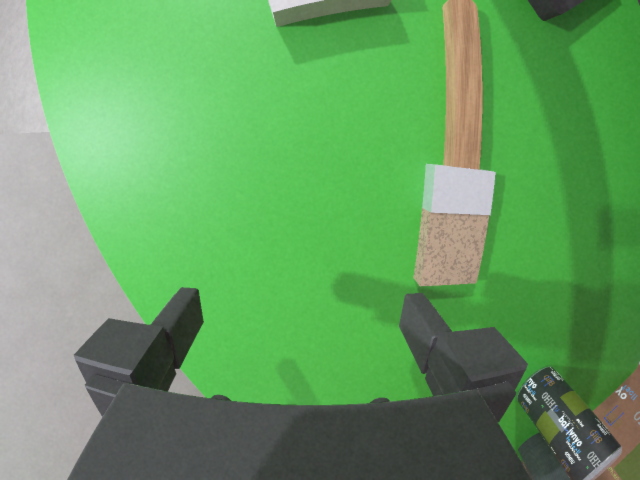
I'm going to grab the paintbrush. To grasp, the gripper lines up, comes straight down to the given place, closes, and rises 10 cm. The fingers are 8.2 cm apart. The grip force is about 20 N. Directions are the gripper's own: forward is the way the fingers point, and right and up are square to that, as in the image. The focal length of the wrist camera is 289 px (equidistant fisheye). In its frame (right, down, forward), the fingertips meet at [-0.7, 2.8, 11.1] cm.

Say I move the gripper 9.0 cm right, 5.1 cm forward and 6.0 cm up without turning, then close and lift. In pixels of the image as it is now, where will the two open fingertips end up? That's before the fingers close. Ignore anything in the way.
[399, 158] and [517, 175]

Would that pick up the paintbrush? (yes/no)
yes
